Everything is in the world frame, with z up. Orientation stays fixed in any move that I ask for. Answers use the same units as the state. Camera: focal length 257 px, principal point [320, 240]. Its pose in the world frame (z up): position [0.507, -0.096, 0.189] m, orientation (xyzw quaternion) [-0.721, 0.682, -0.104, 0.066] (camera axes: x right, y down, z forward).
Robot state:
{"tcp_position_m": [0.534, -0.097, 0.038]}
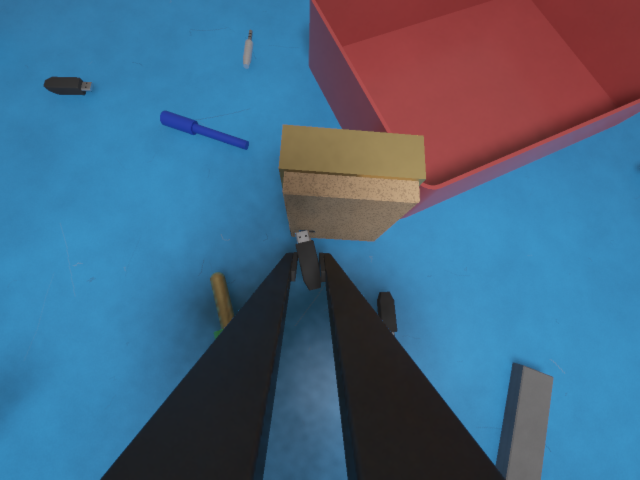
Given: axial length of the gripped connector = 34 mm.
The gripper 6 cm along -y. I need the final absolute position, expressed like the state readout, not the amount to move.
[0.534, -0.157, 0.038]
